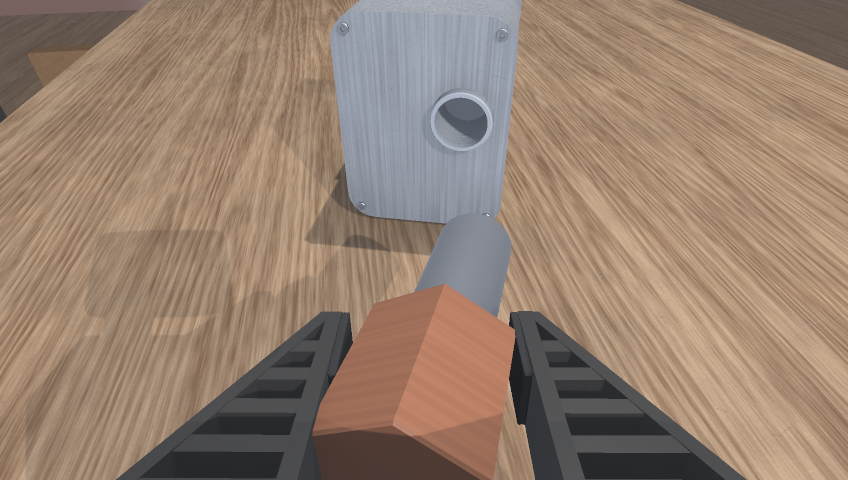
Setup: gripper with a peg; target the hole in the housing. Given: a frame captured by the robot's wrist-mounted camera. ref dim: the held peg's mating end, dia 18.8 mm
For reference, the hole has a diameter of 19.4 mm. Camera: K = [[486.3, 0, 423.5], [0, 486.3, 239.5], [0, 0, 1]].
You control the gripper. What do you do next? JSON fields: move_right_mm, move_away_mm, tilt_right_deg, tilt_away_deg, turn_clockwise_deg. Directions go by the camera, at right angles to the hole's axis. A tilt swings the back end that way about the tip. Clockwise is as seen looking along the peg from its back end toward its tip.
{"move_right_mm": -11.2, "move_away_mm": -1.9, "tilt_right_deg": 6, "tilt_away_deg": 5, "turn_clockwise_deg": 0}
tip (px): [474, 245]
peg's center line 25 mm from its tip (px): [454, 307]
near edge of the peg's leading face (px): [482, 214]
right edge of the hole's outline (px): [487, 128]
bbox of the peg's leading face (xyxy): [439, 213, 511, 274]
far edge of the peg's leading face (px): [468, 273]
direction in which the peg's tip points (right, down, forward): [0.26, -0.53, 0.81]
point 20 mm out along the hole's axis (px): [454, 149]
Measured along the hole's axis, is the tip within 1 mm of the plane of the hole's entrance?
no
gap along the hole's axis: 64.7 mm
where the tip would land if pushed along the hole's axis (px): [490, 133]
